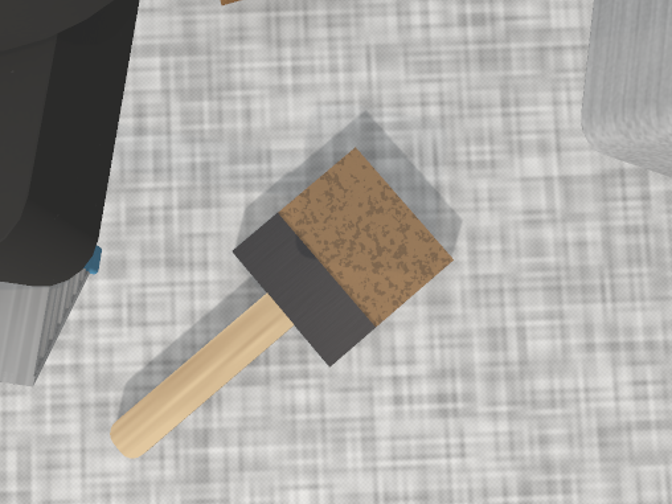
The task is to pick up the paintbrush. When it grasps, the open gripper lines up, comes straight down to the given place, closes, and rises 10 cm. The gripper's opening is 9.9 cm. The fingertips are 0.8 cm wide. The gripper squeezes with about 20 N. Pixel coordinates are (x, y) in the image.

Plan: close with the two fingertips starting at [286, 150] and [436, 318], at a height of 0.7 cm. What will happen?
It's held firmly, and lifts cleanly.
